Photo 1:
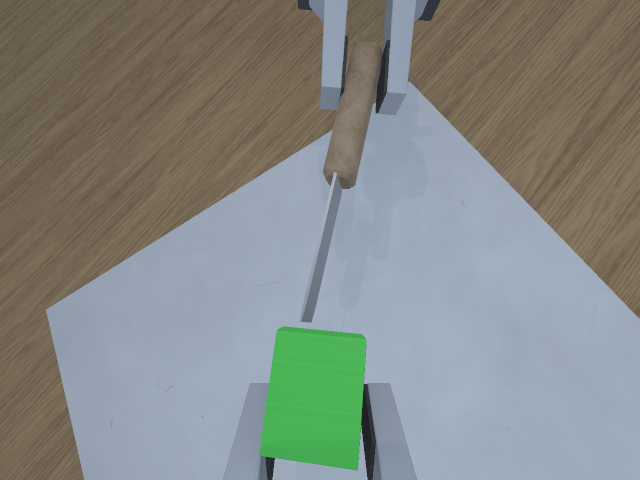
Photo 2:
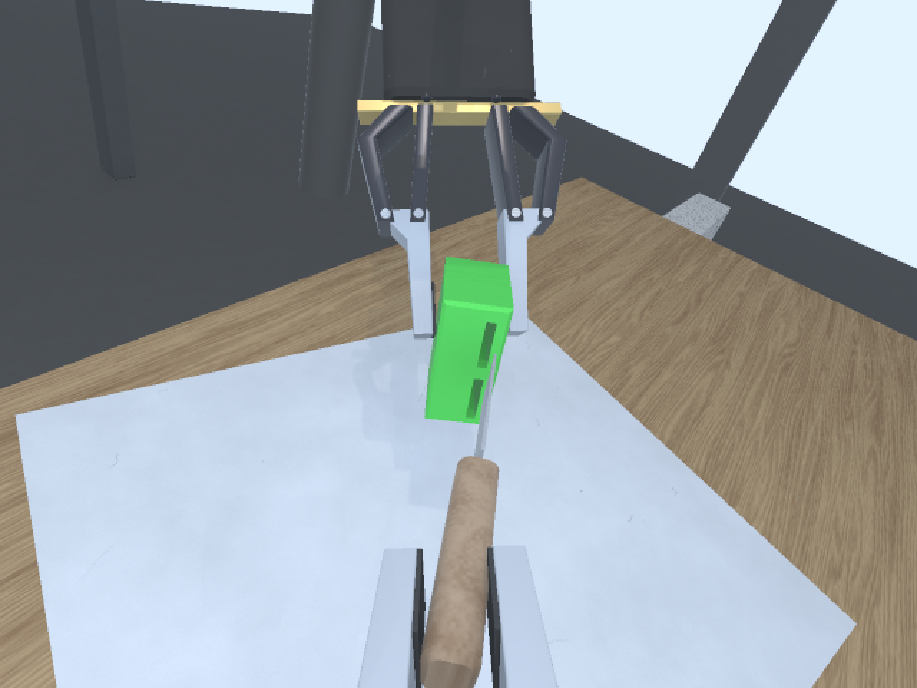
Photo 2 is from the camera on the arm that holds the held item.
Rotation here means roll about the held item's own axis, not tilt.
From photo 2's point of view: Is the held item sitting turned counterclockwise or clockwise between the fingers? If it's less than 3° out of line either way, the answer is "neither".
Clockwise

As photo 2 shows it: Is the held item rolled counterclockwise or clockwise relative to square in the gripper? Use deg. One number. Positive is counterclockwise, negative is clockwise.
-11

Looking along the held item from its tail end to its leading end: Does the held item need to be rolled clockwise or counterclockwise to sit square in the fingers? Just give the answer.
Counterclockwise
